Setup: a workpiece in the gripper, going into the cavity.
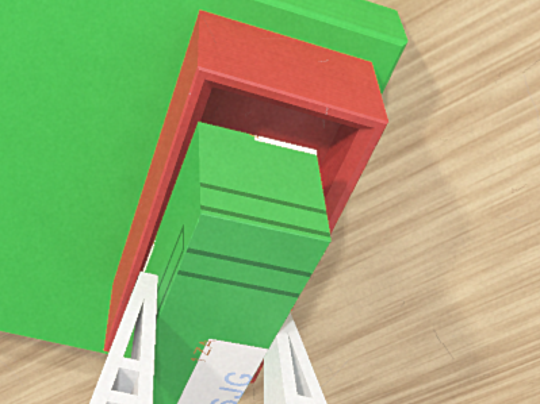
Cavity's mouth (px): [230, 250]

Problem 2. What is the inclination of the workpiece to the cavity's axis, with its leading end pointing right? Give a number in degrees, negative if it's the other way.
-2

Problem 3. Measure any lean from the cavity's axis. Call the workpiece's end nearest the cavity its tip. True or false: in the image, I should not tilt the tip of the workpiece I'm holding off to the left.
True
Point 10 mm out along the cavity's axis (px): [230, 283]

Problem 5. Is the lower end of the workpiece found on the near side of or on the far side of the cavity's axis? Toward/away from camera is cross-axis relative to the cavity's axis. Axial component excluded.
Near side

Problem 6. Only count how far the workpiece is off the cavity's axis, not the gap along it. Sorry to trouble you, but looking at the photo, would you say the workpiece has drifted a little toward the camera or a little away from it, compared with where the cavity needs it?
toward

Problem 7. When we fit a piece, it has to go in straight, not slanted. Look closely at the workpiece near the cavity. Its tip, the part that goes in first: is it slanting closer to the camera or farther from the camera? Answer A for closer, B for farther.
A

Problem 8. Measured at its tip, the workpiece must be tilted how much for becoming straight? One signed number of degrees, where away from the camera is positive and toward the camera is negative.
+6°
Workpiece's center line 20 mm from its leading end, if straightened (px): [205, 326]
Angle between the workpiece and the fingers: 6 deg
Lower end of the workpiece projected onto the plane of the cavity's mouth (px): [207, 234]
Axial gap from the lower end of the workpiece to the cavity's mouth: 5.4 mm
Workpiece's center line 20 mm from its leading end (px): [209, 334]
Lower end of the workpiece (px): [207, 252]

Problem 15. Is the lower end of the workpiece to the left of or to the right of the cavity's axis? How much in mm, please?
Left, 4.5 mm

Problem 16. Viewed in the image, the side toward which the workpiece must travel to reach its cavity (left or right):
Right
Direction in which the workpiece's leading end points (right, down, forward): [-0.03, -0.74, 0.67]
